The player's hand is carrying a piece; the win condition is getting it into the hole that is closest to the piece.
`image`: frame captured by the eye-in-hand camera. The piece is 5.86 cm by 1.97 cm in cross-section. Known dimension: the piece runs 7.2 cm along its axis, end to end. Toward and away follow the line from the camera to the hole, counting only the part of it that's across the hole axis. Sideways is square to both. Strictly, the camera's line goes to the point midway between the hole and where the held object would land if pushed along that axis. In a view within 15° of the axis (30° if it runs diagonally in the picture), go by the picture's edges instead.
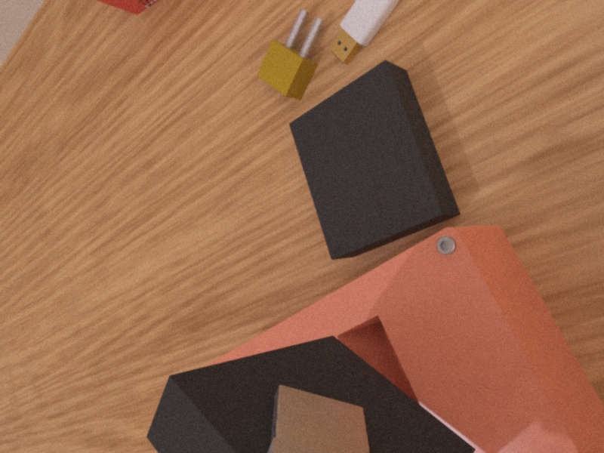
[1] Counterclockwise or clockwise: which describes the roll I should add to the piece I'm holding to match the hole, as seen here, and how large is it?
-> Clockwise, 34°.
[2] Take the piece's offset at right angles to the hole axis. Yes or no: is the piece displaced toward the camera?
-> Yes
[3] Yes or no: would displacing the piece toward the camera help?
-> No
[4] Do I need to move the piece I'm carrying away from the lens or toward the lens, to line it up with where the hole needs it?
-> I need to move it away from the lens.
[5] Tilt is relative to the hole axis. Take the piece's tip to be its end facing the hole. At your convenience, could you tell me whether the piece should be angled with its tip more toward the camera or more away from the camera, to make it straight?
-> Toward
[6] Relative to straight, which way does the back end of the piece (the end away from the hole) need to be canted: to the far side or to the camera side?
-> Far side
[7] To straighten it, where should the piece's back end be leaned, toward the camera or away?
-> It should be leaned away from the camera.
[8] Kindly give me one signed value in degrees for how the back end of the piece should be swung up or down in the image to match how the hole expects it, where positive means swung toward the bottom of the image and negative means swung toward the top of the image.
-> +2°
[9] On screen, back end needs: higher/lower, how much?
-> Lower, 2°
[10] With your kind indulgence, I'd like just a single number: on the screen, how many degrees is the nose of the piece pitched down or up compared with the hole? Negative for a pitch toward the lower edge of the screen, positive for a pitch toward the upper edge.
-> -2°
